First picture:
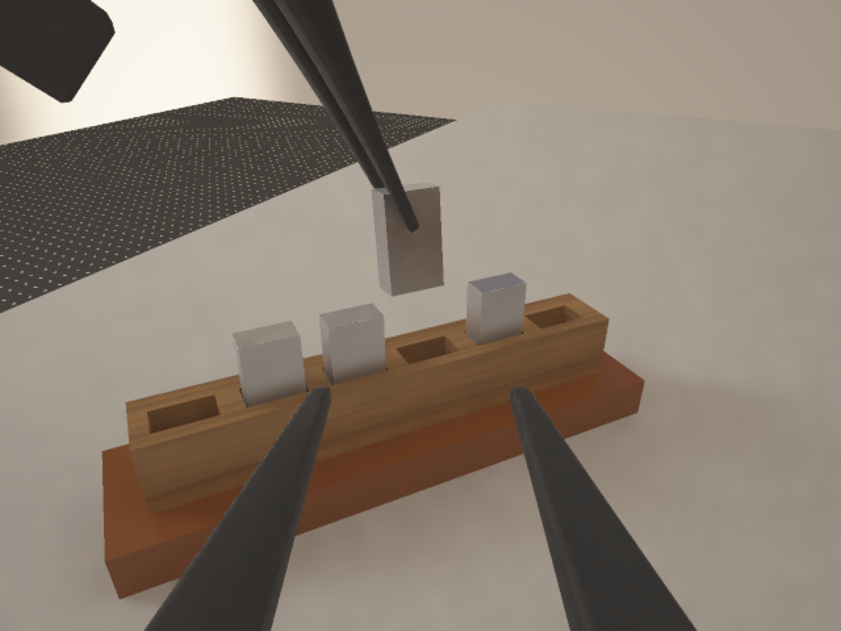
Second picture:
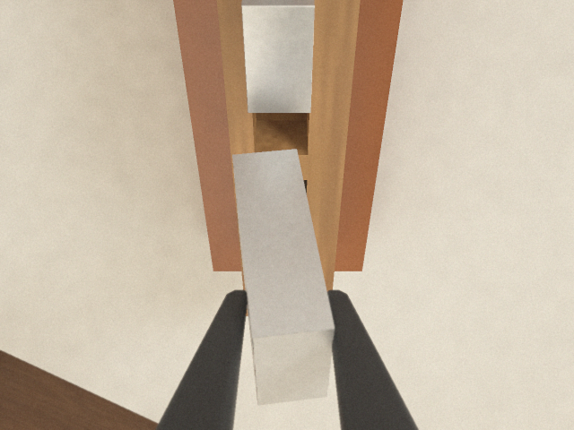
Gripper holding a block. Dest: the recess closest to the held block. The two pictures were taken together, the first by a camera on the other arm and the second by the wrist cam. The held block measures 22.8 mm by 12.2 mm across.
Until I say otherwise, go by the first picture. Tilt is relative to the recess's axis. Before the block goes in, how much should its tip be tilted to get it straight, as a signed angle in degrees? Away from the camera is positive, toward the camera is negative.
+6.8°
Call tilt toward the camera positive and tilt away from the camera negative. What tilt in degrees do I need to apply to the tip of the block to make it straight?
-6.8°
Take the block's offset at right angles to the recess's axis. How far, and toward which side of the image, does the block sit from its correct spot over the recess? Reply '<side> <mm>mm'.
left 7mm
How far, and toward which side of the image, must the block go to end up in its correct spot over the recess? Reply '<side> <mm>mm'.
right 7mm
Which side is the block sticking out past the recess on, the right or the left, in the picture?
left
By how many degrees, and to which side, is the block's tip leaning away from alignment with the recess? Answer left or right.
3.2 degrees, right
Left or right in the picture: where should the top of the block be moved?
Right
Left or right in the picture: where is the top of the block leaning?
Left
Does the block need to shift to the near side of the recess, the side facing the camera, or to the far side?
far
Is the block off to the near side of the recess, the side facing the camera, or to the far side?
near
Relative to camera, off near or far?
Near
